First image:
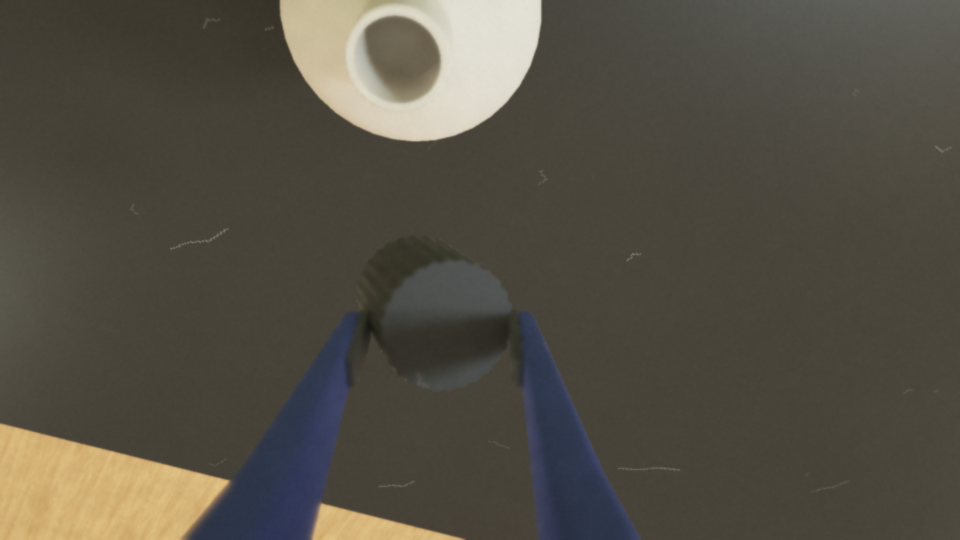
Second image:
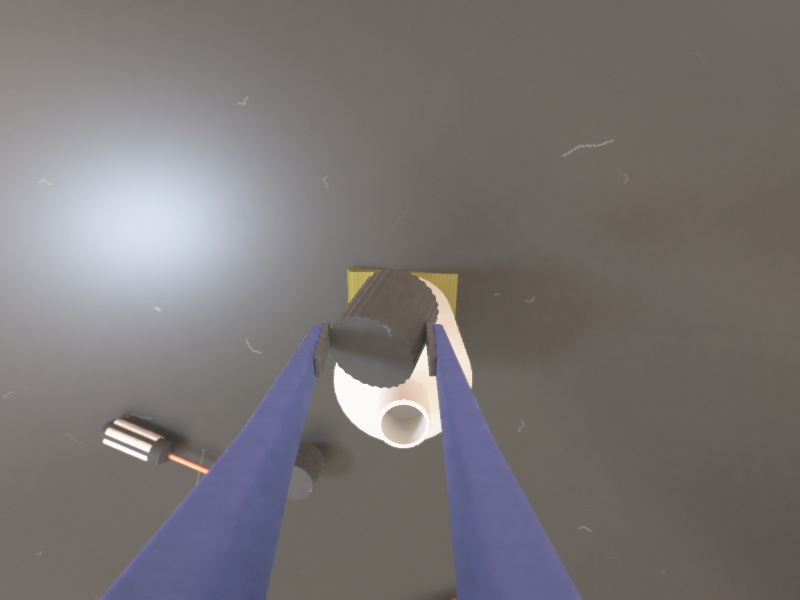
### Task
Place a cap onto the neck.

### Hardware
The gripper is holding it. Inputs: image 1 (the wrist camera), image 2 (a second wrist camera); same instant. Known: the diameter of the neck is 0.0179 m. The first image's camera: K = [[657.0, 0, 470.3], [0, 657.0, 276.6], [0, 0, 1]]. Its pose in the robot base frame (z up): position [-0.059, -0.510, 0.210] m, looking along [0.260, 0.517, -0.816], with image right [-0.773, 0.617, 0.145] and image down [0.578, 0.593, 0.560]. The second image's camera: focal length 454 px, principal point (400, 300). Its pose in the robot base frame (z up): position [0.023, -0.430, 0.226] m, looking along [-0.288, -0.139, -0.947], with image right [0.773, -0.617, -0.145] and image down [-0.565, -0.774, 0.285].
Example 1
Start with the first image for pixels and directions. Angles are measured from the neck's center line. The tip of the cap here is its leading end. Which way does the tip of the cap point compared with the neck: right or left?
Left
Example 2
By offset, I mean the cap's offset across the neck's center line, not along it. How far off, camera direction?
42 mm too far from the camera.
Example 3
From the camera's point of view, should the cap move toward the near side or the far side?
Toward the near side.
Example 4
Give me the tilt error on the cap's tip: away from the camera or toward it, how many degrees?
Away from the camera, 23°
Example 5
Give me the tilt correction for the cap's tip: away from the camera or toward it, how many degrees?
Toward the camera, 23°
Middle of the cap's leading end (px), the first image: (415, 292)
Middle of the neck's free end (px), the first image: (397, 61)
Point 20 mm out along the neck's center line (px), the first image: (384, 101)
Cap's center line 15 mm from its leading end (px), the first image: (437, 315)
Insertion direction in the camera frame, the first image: [0.00, -0.56, 0.83]
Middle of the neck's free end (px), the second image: (403, 424)
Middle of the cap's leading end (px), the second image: (399, 303)
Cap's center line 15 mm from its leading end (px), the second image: (379, 336)
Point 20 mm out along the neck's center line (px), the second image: (404, 464)
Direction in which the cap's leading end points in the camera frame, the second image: [0.34, -0.56, 0.76]
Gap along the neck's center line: 7 mm
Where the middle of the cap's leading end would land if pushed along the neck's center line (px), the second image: (399, 297)
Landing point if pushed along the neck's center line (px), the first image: (417, 274)
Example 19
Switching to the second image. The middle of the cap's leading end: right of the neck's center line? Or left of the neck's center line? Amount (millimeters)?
Left, 1 mm
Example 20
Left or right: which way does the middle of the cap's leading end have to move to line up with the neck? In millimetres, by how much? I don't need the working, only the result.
Right, 1 mm
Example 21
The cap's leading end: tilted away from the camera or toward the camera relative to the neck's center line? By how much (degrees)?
Toward, 19°
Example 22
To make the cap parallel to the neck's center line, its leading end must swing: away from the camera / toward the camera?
Away
